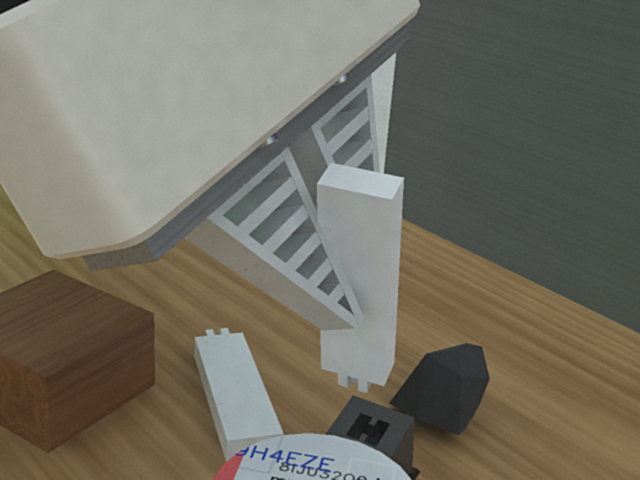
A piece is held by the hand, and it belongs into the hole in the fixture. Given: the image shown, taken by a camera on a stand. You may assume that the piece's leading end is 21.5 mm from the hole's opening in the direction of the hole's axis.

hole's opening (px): (368, 429)
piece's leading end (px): (357, 379)
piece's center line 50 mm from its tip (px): (359, 241)
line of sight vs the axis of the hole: 43°
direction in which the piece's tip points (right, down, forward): [0.02, 0.77, 0.63]
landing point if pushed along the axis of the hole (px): (358, 432)
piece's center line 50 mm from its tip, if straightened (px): (356, 232)
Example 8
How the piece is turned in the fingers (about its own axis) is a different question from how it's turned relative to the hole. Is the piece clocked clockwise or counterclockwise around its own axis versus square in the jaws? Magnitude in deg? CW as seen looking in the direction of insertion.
counterclockwise, 8°
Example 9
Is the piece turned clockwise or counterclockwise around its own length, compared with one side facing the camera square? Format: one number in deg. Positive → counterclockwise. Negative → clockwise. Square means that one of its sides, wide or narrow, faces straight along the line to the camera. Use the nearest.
-19
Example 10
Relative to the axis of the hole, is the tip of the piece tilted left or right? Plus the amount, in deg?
left, 1°
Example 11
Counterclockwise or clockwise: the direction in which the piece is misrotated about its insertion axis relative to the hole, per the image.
counterclockwise
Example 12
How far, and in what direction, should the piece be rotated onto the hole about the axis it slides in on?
7 degrees clockwise
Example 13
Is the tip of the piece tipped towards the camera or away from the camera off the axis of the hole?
away
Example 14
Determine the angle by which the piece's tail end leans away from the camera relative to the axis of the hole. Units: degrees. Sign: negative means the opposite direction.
-4
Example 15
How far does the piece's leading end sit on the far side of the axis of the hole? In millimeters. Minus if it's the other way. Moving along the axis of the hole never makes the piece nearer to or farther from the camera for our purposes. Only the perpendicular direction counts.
-1.4
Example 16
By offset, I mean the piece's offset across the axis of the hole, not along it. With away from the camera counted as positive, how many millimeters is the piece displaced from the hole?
-1.4 mm
